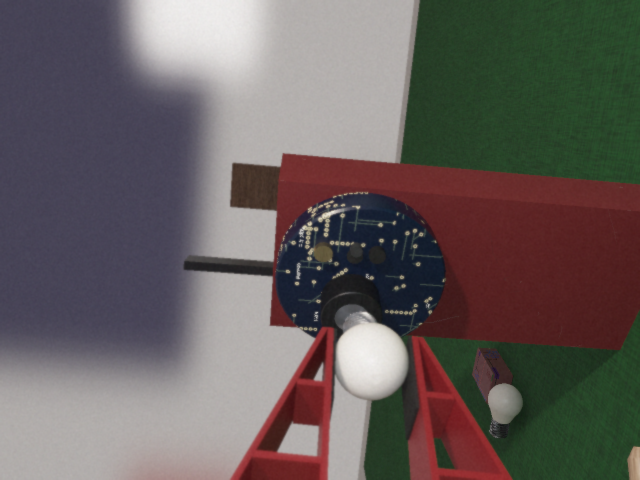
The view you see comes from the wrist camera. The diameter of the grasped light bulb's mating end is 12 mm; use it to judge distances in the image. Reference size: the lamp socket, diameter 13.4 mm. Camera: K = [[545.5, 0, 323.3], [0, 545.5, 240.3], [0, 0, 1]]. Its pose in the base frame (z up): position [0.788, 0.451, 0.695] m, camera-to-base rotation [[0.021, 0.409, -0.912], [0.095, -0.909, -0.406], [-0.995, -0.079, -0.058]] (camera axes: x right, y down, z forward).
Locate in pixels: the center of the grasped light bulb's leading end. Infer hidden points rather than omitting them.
(359,327)
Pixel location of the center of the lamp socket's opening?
(351,318)
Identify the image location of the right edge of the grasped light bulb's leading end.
(376,324)
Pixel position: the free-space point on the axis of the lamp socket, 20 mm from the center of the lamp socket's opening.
(354,352)
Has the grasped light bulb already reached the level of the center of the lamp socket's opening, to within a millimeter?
No
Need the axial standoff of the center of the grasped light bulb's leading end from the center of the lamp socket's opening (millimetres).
26
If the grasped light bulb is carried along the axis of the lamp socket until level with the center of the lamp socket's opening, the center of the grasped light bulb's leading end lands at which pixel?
(355,283)
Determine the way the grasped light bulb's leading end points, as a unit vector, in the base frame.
[-0.98, -0.19, 0.02]
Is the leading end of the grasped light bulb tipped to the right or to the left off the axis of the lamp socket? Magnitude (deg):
4° left
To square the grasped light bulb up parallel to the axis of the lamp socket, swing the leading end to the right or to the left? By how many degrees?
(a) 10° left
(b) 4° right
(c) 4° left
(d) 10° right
b
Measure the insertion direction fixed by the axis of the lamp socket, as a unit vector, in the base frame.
[-0.99, 0.10, 0.00]
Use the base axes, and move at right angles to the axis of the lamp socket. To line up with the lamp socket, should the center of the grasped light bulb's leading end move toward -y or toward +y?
-y
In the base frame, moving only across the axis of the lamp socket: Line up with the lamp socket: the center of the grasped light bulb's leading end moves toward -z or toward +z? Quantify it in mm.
1 mm -z
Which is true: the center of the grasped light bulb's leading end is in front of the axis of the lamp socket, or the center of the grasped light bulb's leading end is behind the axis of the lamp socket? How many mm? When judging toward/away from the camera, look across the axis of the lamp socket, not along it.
17 mm in front
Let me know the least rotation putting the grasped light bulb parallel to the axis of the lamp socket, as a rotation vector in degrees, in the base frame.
[0, -1, -17]
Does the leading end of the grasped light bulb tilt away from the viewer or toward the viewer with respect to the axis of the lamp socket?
Away
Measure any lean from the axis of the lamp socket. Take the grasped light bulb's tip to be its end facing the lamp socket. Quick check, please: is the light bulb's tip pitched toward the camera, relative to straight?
No
